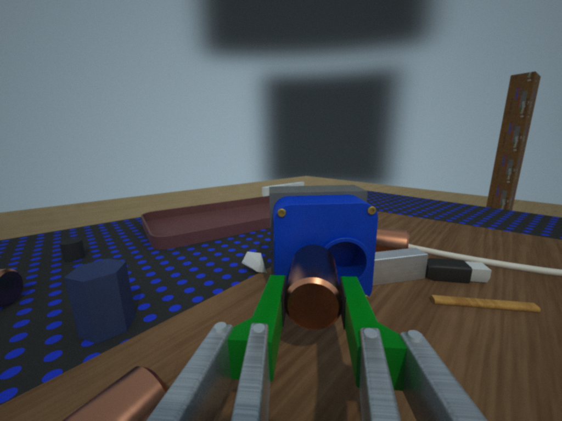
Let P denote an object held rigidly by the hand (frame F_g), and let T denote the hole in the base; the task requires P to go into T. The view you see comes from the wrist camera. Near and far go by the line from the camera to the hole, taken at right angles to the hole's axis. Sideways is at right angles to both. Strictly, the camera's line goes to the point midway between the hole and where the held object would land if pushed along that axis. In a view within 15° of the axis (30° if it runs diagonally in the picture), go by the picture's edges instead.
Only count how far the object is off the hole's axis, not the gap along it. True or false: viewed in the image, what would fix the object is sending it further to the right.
True
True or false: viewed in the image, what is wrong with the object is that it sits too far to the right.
False
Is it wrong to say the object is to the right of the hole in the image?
Yes
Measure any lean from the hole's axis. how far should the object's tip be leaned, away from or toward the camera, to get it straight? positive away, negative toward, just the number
-7°
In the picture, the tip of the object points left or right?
right
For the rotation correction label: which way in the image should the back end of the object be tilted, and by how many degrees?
Right, 8°
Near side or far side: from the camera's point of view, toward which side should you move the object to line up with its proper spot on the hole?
Far side
